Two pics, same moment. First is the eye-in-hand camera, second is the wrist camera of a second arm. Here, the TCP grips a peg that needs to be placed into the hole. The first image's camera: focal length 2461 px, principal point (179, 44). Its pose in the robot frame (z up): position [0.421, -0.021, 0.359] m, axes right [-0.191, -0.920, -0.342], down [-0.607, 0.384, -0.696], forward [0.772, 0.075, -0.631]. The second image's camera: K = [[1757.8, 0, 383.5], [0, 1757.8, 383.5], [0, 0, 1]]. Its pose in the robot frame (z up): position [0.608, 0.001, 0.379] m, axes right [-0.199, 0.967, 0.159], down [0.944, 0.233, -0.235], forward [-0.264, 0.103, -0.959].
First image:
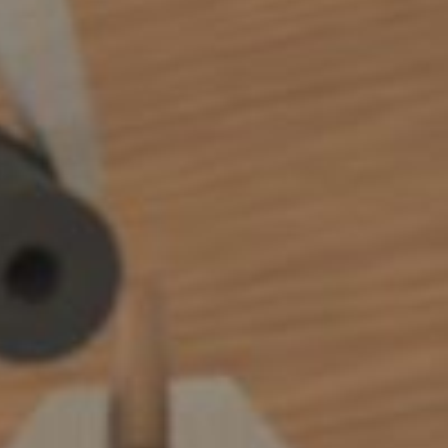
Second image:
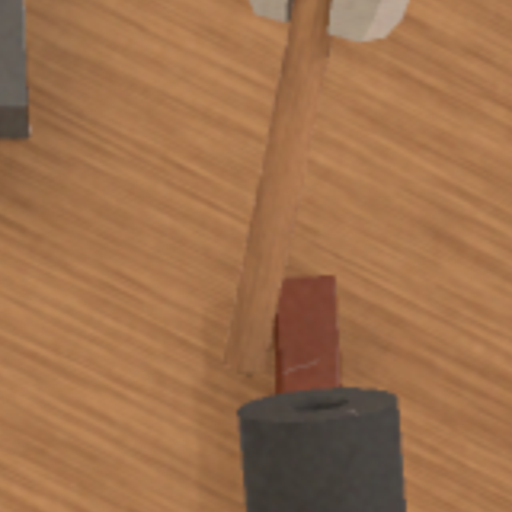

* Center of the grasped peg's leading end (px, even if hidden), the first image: (146, 306)
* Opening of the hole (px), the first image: (35, 276)
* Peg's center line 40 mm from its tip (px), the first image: (142, 433)
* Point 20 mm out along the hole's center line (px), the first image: (106, 333)
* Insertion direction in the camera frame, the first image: [-0.32, -0.12, 0.94]
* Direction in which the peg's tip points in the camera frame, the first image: [-0.01, -0.10, 0.99]
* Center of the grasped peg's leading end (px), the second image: (242, 369)
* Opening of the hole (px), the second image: (317, 404)
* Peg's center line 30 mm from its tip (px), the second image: (305, 60)
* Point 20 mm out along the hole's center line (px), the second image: (300, 188)
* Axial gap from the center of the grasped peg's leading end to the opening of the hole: 3 mm
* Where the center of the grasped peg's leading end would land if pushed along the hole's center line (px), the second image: (244, 398)
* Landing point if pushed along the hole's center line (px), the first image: (136, 298)
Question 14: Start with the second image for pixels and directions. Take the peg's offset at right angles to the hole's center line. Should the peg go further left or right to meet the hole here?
right
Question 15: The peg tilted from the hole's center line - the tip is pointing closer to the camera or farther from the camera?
Farther
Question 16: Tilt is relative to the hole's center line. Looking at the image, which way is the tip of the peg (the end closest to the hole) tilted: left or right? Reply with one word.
left
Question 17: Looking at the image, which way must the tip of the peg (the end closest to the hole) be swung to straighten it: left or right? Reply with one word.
right
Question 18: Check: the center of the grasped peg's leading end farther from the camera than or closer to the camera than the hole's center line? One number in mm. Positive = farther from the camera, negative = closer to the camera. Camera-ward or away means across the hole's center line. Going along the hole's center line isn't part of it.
6
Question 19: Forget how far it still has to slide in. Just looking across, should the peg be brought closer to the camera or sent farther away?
closer
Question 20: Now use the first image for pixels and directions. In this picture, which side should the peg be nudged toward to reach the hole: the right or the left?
It should be nudged toward the left.
